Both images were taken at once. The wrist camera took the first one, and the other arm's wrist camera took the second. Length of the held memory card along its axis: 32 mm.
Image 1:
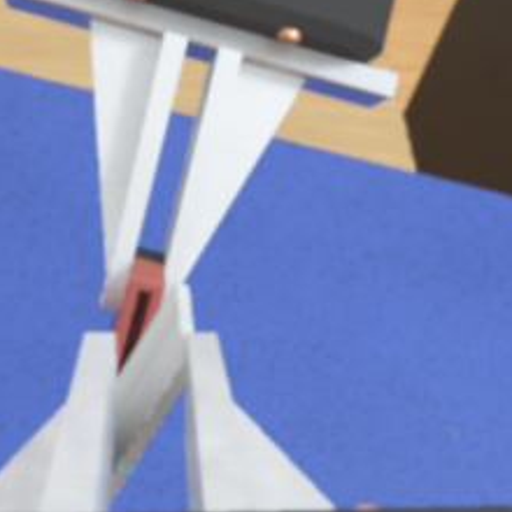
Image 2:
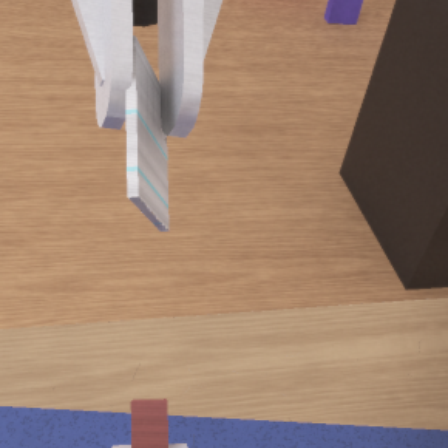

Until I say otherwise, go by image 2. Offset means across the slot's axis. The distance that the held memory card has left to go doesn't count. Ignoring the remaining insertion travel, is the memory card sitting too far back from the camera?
No.

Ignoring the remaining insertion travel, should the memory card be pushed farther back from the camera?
Yes.

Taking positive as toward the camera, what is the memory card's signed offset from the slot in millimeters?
+16.7 mm

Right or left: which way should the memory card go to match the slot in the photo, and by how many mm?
Left, 0.6 mm

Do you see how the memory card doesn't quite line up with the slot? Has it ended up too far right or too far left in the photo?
It's ended up too far right.
